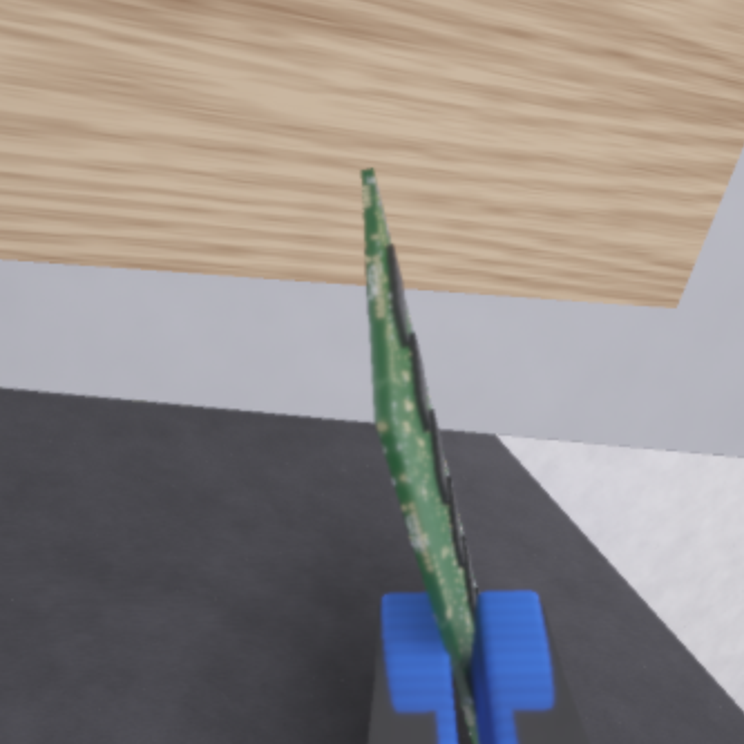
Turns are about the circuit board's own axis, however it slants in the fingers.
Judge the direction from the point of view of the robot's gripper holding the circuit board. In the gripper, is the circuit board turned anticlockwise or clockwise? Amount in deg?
12° anticlockwise
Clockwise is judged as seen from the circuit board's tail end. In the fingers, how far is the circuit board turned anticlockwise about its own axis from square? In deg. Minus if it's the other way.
12
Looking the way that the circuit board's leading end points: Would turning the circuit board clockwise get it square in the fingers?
yes
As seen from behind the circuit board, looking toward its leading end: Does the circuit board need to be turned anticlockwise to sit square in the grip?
no
